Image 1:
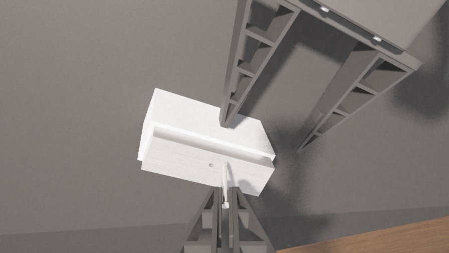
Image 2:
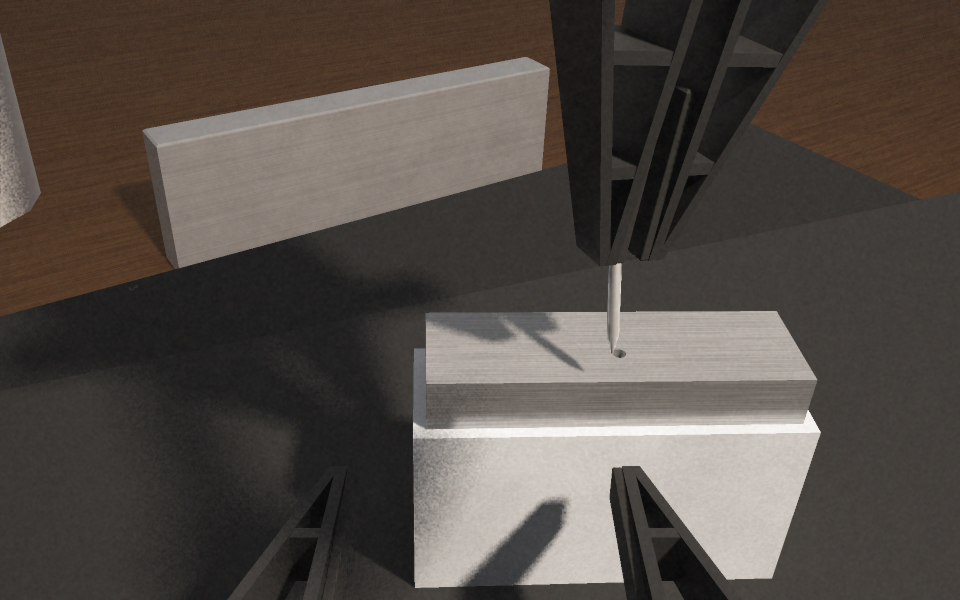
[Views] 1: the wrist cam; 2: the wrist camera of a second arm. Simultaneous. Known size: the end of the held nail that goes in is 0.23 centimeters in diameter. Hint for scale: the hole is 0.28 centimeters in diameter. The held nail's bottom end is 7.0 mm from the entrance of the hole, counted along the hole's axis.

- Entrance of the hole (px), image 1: (211, 165)
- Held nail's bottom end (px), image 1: (224, 162)
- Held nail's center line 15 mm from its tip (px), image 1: (225, 186)
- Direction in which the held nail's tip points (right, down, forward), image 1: [-0.01, -0.75, 0.66]
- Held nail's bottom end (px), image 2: (612, 353)
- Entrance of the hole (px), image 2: (619, 353)
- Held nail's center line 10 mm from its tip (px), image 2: (614, 301)
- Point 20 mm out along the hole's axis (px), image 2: (632, 268)
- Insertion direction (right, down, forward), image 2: [-0.04, 0.83, 0.56]
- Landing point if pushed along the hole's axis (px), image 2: (607, 382)
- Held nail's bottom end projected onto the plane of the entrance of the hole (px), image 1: (223, 154)
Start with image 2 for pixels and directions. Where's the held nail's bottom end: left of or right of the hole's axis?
Left
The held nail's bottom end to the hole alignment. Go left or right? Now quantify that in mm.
1.3 mm right
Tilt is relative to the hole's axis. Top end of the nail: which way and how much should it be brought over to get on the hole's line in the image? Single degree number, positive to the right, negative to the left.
6.0°
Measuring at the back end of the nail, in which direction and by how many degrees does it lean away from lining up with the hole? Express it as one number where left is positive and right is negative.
+6.0°
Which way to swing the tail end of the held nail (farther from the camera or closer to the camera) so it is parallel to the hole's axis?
Closer
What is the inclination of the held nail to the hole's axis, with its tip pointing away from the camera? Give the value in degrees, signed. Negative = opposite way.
-18.1
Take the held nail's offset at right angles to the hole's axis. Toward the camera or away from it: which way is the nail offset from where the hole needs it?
Toward
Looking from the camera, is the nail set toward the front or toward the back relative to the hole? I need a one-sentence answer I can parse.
It is set toward the front.
